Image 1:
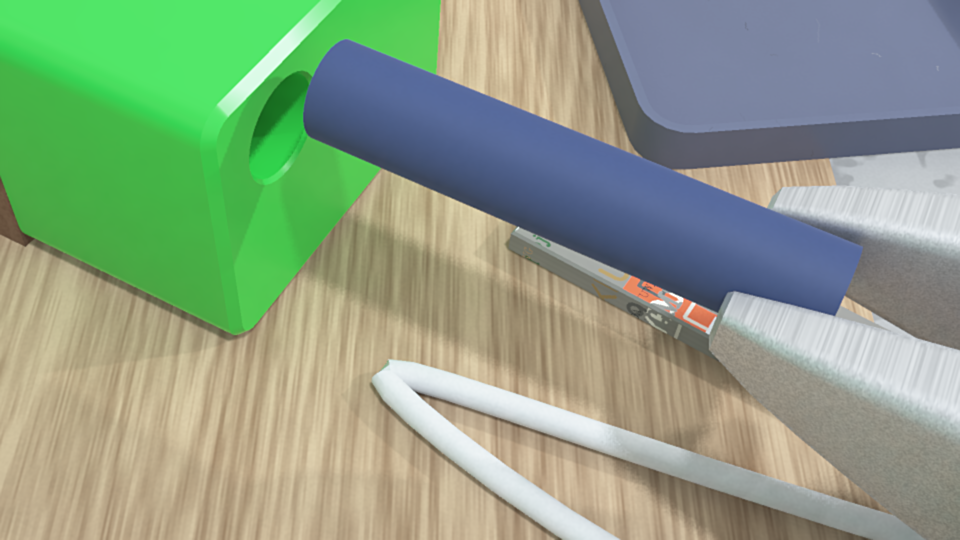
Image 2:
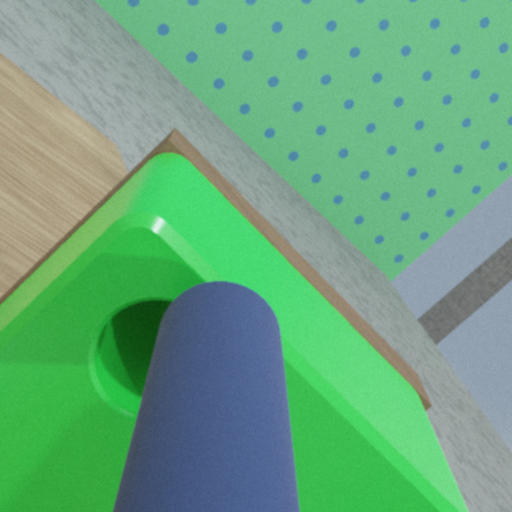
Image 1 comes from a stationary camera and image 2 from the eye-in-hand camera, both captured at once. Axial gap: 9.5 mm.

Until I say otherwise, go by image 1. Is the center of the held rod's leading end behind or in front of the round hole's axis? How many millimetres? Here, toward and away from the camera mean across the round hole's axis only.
8.8 mm in front
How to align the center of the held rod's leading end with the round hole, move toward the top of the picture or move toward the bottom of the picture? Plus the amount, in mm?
9.6 mm down
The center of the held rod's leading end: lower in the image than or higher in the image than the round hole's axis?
higher
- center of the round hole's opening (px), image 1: (283, 128)
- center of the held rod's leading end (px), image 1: (331, 89)
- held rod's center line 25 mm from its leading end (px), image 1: (460, 143)
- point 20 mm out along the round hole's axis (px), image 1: (379, 169)
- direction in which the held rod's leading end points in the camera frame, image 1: [-0.89, -0.40, 0.23]
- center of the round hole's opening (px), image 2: (157, 362)
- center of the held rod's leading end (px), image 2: (220, 339)
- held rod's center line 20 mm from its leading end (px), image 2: (215, 400)
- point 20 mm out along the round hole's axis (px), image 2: (143, 422)
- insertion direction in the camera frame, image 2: [0.00, -0.23, 0.97]
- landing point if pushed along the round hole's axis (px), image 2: (221, 315)
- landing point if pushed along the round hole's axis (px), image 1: (284, 69)
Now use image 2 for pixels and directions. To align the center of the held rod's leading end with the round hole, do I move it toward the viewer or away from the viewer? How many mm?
9.5 mm away
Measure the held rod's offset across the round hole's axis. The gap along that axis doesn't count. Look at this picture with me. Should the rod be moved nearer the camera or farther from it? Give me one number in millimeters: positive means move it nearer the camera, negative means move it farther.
-9.5 mm
